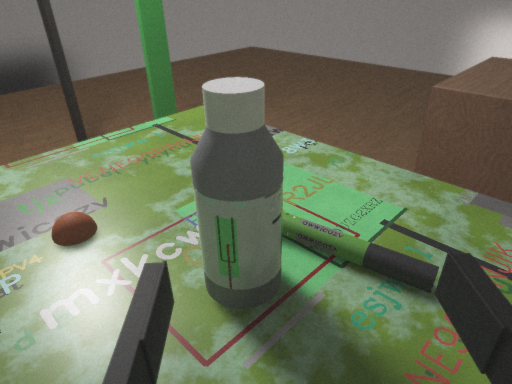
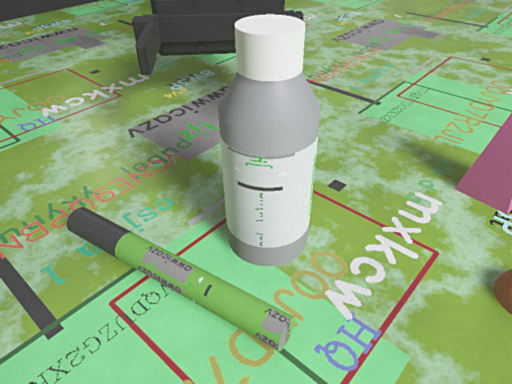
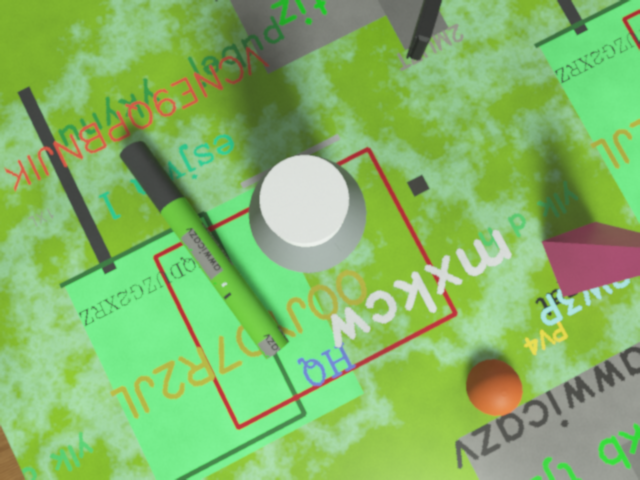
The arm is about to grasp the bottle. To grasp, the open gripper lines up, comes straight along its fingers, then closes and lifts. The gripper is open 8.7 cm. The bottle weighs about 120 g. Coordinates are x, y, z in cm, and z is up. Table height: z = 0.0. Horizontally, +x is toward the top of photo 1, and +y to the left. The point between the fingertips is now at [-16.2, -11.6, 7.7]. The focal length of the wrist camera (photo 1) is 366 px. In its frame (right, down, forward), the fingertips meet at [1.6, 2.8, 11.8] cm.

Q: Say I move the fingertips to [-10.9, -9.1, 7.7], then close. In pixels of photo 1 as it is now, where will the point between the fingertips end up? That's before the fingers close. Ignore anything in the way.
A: [236, 196]

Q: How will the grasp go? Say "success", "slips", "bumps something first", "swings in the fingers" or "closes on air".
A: closes on air

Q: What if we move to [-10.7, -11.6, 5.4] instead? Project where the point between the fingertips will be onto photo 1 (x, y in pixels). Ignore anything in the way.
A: [290, 233]

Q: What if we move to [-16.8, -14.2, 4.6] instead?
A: [380, 356]

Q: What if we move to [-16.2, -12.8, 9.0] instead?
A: [349, 245]

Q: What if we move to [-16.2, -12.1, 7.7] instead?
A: [322, 277]

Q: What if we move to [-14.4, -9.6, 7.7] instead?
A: [247, 244]

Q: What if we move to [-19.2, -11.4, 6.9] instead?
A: [310, 383]

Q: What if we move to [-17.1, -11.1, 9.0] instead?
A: [294, 268]

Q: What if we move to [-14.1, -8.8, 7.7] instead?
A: [224, 238]
